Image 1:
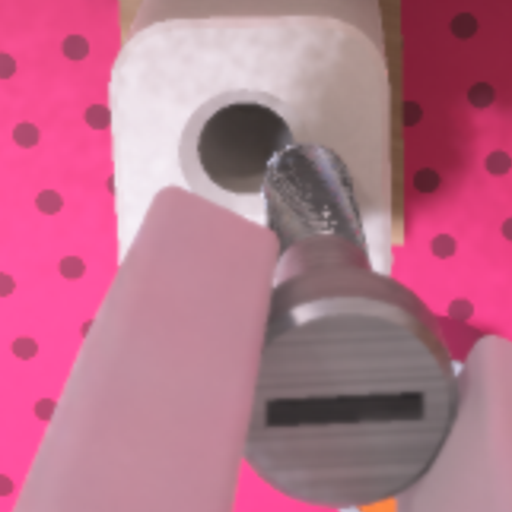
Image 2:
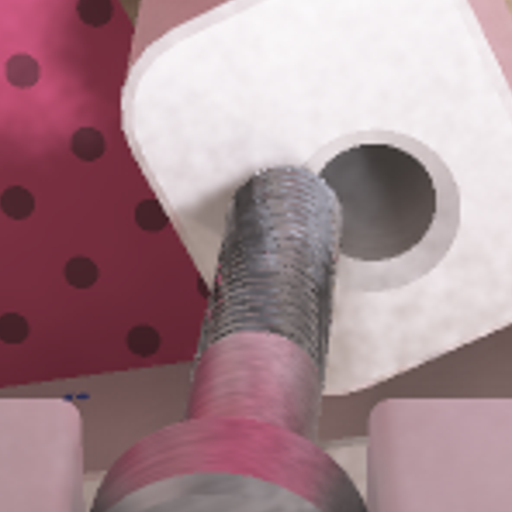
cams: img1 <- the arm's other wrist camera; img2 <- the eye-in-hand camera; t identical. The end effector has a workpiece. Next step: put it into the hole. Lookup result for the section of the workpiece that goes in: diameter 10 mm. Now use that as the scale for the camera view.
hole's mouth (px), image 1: [245, 153]
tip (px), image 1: [306, 182]
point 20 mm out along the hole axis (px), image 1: [237, 207]
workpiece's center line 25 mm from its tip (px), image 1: [319, 256]
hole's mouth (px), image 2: [373, 212]
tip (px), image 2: [286, 216]
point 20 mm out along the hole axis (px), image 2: [378, 308]
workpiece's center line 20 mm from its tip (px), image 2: [268, 317]
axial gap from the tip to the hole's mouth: 0.8 mm
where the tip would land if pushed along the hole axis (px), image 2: [286, 212]
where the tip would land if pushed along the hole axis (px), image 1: [306, 180]
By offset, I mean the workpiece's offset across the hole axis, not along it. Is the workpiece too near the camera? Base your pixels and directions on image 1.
No
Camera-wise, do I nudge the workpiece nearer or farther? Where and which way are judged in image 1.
nearer
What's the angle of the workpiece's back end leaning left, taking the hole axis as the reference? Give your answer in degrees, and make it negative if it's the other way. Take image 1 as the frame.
-3.5
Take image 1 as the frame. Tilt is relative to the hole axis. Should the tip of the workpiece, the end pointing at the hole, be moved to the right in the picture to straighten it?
Yes
